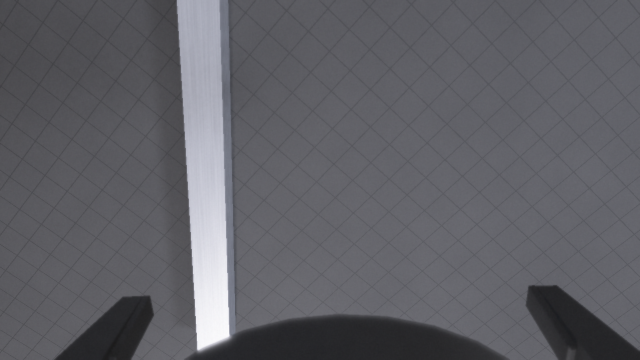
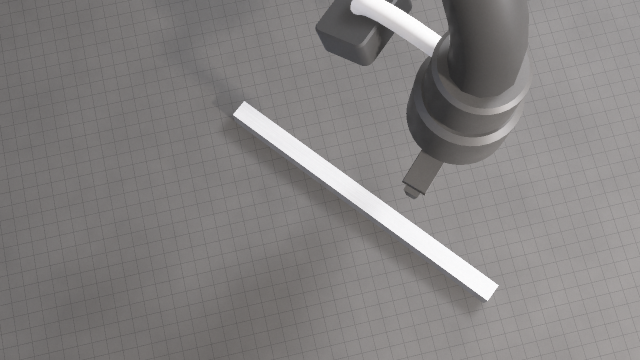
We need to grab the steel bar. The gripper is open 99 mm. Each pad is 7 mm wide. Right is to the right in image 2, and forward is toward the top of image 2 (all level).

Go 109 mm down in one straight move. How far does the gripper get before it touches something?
About 96 mm
